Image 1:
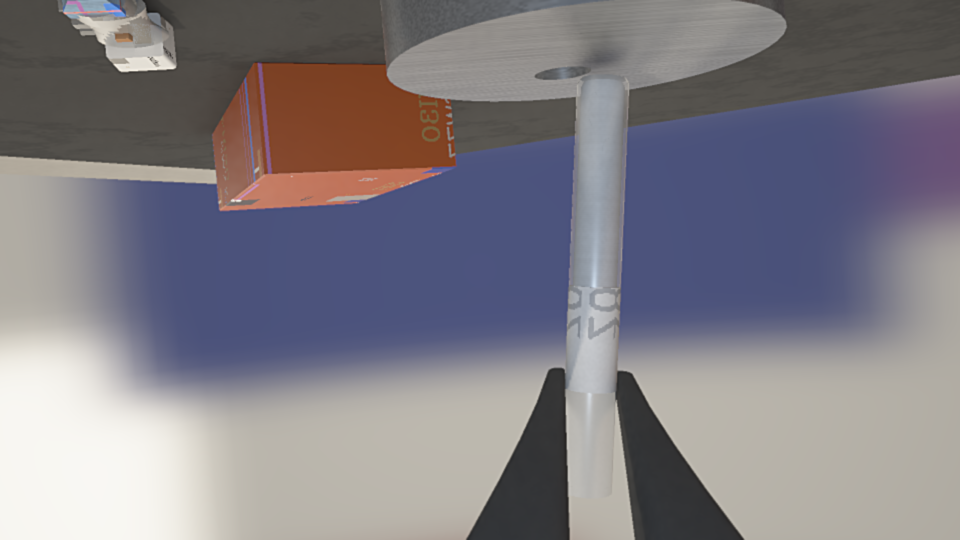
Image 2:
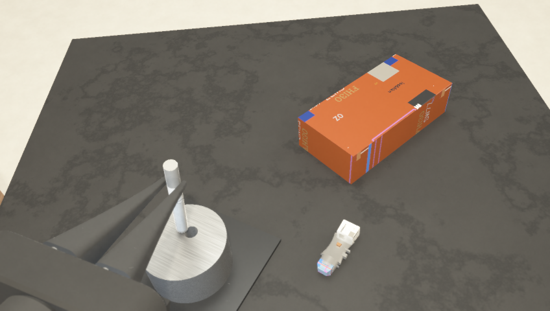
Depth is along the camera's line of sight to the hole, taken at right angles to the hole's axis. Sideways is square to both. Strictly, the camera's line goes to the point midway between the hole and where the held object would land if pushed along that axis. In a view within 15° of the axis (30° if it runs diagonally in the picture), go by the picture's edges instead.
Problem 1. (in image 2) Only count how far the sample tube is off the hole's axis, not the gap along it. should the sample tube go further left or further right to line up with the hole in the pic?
further right
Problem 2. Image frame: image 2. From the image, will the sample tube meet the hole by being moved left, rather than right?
No
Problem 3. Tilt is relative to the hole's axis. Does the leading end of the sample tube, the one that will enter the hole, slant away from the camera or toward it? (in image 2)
away
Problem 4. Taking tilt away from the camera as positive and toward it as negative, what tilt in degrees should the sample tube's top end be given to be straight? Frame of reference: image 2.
+5.2°
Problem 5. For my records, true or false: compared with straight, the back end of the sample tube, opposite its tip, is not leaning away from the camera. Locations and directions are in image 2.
True
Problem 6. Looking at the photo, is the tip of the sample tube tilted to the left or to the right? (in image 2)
To the left.
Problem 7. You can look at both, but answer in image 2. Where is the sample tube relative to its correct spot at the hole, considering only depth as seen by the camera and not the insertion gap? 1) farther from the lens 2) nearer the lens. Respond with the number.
1
